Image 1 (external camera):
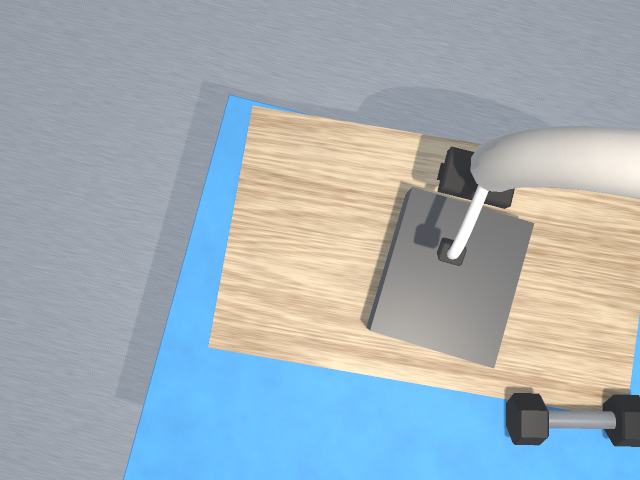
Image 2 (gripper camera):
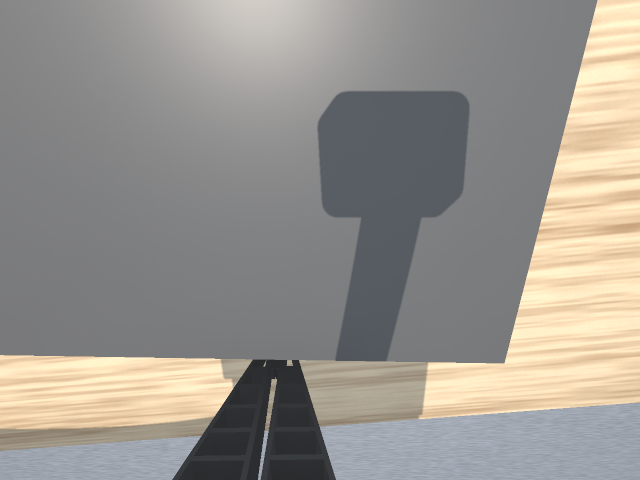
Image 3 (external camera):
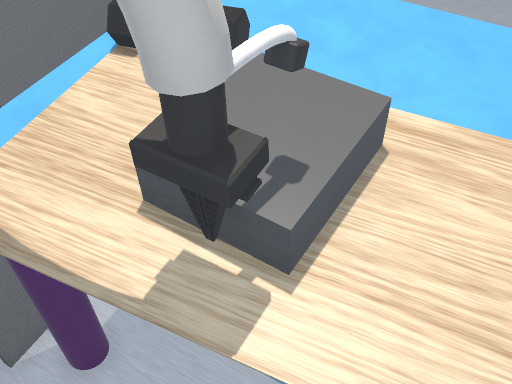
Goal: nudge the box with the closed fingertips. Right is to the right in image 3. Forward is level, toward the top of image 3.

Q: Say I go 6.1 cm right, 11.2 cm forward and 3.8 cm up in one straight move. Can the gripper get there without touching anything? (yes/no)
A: no
